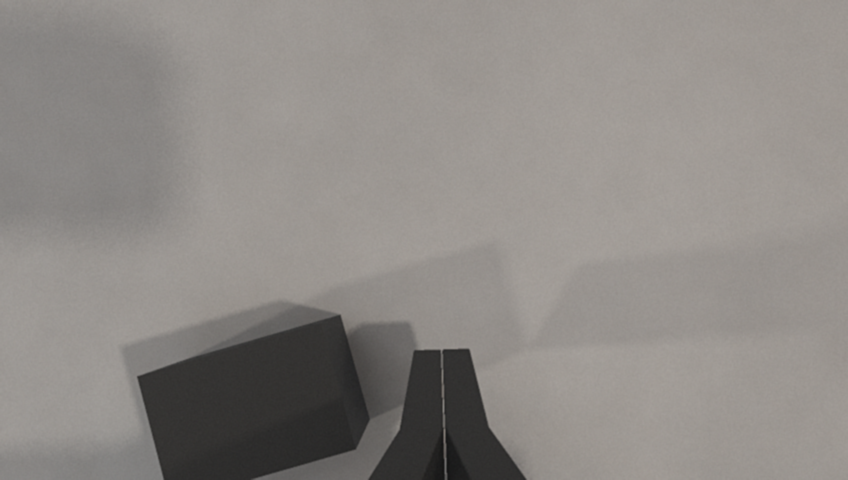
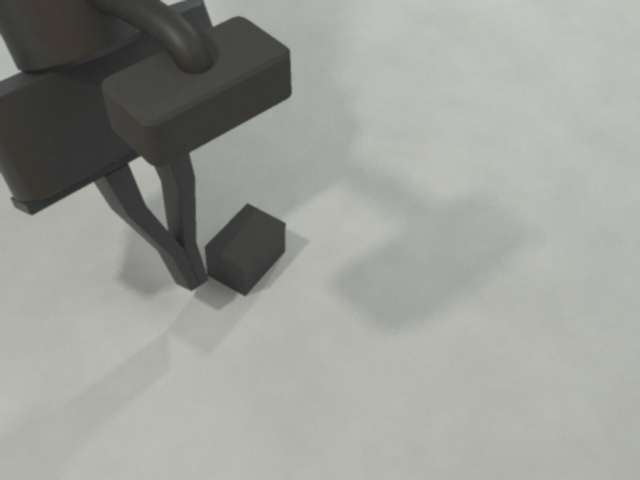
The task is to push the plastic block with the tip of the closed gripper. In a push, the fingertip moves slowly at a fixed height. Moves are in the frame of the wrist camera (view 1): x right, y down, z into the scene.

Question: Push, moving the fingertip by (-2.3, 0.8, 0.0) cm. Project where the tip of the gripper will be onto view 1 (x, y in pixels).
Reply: (334, 418)

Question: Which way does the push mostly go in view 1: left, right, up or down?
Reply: left

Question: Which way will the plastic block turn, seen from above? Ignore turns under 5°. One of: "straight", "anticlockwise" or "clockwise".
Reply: clockwise

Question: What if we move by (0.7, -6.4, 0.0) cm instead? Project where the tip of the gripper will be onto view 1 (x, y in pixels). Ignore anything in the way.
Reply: (477, 81)
